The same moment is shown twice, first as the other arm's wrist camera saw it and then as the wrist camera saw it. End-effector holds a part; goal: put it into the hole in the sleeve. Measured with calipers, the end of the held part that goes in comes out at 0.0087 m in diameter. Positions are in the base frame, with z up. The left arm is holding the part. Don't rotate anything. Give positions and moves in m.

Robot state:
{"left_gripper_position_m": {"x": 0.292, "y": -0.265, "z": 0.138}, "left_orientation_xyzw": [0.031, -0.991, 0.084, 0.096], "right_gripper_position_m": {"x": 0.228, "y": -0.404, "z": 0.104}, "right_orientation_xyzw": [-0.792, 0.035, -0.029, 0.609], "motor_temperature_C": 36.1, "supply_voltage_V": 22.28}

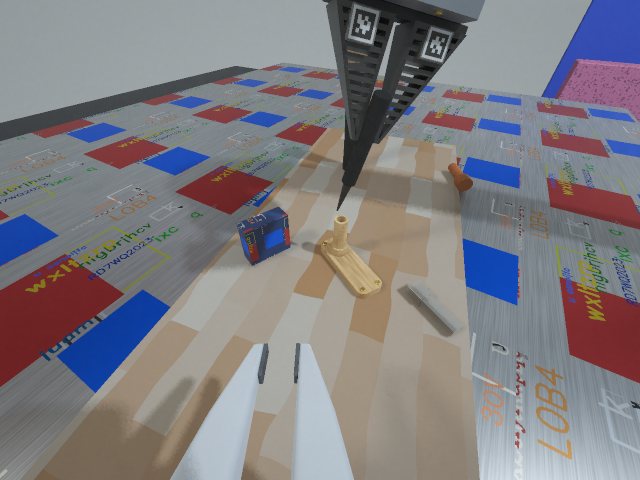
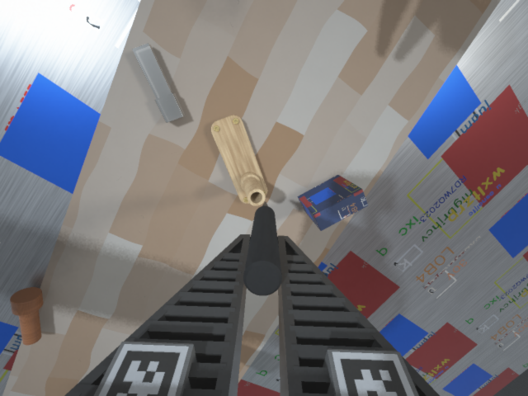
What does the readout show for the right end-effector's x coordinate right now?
0.228 m
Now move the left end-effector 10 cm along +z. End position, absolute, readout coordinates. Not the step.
{"x": 0.292, "y": -0.265, "z": 0.238}
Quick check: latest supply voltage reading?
22.28 V
